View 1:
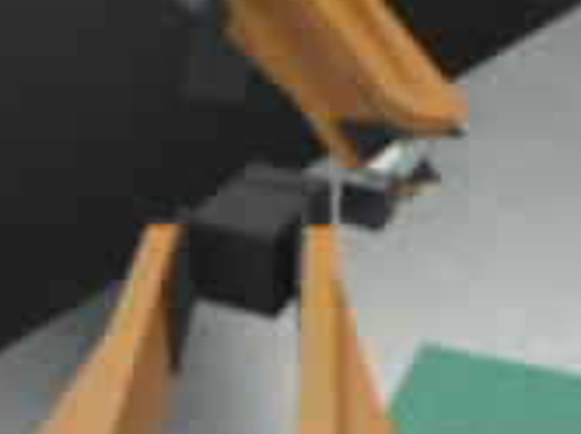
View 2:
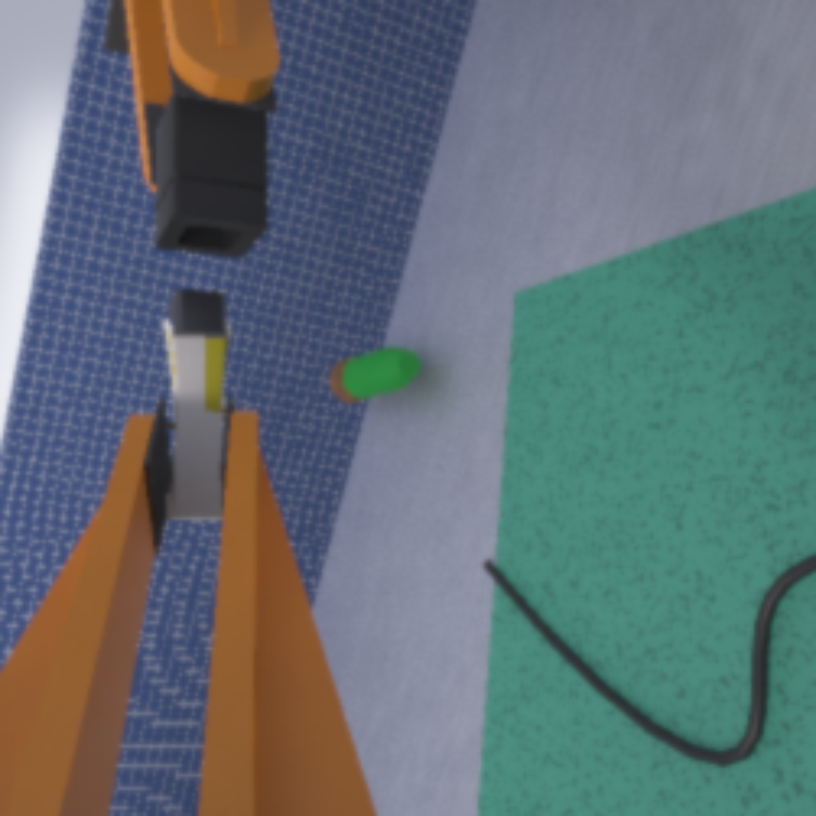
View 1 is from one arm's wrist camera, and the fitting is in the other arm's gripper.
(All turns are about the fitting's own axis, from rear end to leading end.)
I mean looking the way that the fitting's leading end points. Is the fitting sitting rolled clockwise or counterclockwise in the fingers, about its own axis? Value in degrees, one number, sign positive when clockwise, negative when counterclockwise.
15
